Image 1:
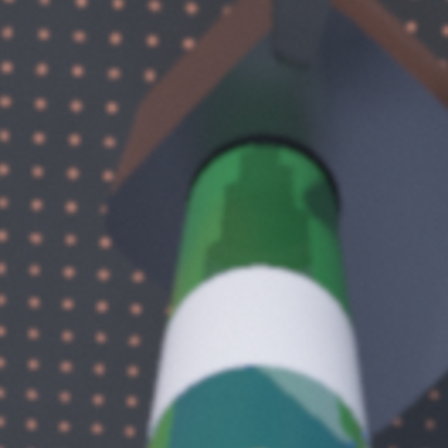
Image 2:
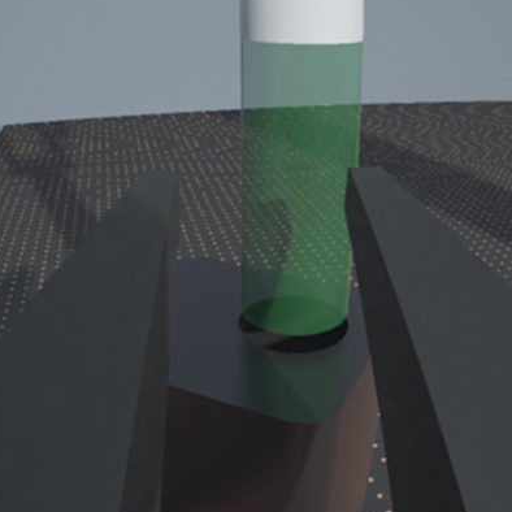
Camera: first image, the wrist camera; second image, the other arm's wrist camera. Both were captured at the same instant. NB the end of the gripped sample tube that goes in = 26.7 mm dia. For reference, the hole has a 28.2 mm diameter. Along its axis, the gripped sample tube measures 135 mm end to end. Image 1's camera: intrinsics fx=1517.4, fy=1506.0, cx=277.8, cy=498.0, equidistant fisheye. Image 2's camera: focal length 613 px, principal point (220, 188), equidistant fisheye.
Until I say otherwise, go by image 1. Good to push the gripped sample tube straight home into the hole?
Yes. It's lined up and straight, so slide it straight in.
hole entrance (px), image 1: (263, 207)
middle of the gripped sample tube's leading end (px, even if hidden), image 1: (262, 215)
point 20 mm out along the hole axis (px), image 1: (263, 242)
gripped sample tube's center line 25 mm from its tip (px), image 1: (261, 260)
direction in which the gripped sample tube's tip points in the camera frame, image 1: [-0.01, -0.47, 0.88]
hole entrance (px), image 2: (293, 322)
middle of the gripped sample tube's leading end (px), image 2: (294, 310)
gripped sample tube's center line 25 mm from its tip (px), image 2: (298, 217)
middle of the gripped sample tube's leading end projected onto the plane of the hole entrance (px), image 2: (294, 321)
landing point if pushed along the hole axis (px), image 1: (262, 209)

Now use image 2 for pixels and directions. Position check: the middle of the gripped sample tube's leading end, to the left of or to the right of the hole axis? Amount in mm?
0 mm
